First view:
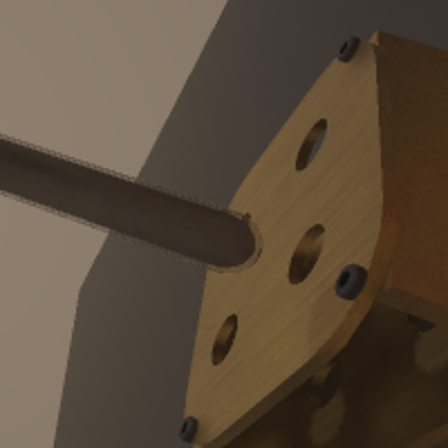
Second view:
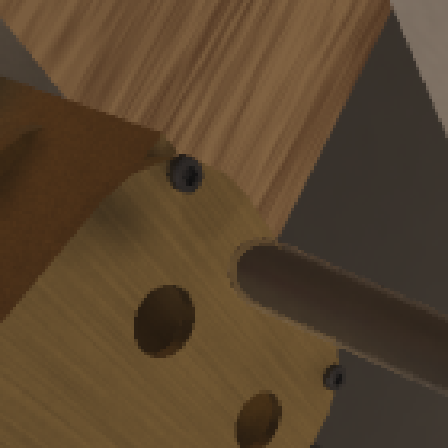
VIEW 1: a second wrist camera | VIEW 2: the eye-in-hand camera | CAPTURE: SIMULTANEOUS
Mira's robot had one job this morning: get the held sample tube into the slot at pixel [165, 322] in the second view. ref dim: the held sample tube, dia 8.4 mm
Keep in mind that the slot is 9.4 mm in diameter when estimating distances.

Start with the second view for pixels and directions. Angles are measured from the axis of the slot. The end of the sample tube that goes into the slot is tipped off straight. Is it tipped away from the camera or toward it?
toward

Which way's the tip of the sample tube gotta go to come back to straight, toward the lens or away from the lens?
Away

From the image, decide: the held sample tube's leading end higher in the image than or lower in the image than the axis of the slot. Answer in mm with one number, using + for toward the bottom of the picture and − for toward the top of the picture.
-10.0

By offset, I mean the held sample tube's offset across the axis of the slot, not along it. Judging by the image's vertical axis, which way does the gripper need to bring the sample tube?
Down

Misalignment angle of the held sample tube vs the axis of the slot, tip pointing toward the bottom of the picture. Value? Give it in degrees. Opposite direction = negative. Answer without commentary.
-3

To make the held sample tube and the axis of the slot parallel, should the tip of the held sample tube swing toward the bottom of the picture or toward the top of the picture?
down

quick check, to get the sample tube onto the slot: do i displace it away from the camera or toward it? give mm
away from the camera, 1.6 mm

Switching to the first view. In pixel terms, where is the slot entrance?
[305, 254]

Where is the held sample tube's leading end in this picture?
[259, 253]

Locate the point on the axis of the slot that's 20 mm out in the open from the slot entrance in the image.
[164, 201]

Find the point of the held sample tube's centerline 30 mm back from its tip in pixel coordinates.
[37, 176]

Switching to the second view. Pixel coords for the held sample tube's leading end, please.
[238, 261]

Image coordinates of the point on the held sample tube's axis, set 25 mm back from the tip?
[416, 341]

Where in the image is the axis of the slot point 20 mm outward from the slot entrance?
[297, 376]

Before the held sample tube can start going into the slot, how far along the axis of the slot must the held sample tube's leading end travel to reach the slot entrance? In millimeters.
8.3 mm

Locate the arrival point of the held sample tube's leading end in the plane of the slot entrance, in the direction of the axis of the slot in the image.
[183, 240]

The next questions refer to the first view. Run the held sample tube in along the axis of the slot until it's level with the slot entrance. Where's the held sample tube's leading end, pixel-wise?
[326, 279]

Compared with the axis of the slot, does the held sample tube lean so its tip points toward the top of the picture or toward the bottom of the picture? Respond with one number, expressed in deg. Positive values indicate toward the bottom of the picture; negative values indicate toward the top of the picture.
-2

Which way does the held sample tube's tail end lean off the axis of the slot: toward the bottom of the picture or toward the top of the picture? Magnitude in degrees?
down, 2°
